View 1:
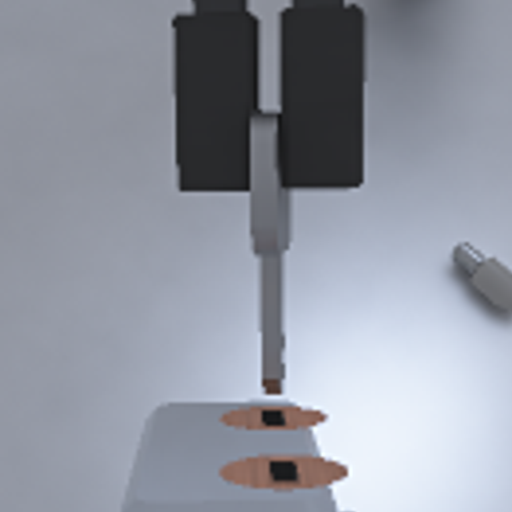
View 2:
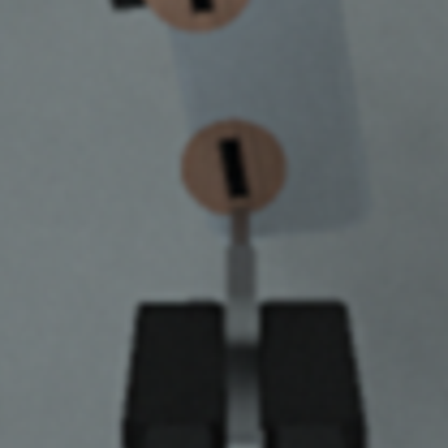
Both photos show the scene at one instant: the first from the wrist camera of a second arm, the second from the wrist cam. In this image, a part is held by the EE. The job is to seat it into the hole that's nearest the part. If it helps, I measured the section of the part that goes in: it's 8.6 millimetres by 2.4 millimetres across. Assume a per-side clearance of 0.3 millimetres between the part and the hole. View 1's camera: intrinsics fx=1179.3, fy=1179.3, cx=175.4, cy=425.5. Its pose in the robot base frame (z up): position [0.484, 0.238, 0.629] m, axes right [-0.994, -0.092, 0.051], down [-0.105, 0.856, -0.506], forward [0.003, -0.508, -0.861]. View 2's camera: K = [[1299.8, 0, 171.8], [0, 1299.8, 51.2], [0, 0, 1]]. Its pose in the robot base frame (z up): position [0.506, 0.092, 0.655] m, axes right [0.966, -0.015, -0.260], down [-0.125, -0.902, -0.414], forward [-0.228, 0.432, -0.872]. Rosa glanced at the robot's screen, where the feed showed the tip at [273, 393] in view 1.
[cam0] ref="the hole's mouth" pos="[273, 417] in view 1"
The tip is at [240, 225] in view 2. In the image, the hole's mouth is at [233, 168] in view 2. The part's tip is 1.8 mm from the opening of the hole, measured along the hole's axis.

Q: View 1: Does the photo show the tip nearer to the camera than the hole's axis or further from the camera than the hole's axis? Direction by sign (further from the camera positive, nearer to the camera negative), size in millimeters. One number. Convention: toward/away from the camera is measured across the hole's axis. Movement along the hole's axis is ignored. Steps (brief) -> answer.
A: View 1: tip at [273, 393], hole at [273, 417]
View 2: tip at [240, 225], hole at [233, 168]
Let g be the gap along the axis, d the offset away from view 1's camera, and s the offset to the right in view 1
s ≈ 0.1 mm
In view 1 it looks 3.5 mm out along the axis: 0.97 g + 0.22 d = 3.5
In view 2 it looks 7.7 mm out along the axis: 0.43 g + 0.9 d + 0.11 s = 7.7
Solving: g = 1.9 mm, d = 7.6 mm
=> 7.6

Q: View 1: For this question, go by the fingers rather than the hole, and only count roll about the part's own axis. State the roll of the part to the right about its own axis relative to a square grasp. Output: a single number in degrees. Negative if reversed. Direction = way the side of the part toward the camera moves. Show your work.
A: Across its tip, its midline runs from [265, 393] to [282, 393]
Square in the fingers, that would run from [265, 393] to [282, 393]
So it's rolled about 0°
=> 0

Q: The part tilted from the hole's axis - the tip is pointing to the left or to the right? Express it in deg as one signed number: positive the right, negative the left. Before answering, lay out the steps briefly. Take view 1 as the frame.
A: Tip at [273, 393]
30 mm back along its center line: [271, 176]
If it were straight, that would be at [271, 176]
The difference has a component of 0.0 px to the left
At about 7.4 px/mm, that's 0.0 / 7.4 = 0.0 mm
Its back end leans asin(0.0 / 30) = 0° that way
=> 0
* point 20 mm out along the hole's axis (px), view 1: [271, 269]
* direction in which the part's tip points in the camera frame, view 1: [0.03, 0.97, 0.23]
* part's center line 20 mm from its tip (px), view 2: [241, 301]
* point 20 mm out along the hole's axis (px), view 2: [233, 238]
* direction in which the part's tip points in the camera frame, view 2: [0.04, -0.34, 0.94]
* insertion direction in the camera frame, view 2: [0.04, -0.34, 0.94]
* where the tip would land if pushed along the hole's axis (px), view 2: [240, 219]
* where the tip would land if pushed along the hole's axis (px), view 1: [274, 405]
